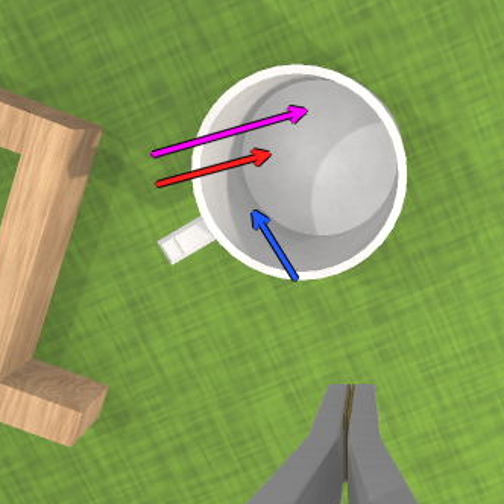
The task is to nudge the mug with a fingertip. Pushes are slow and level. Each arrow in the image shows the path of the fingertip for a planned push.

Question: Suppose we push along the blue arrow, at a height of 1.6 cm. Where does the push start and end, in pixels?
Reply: From (295, 278) to (255, 213)

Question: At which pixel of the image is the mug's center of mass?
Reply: (302, 170)

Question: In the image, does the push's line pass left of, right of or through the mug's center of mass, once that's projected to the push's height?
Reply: Left of it

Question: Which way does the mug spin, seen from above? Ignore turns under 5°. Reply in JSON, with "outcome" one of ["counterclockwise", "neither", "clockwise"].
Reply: {"outcome": "clockwise"}
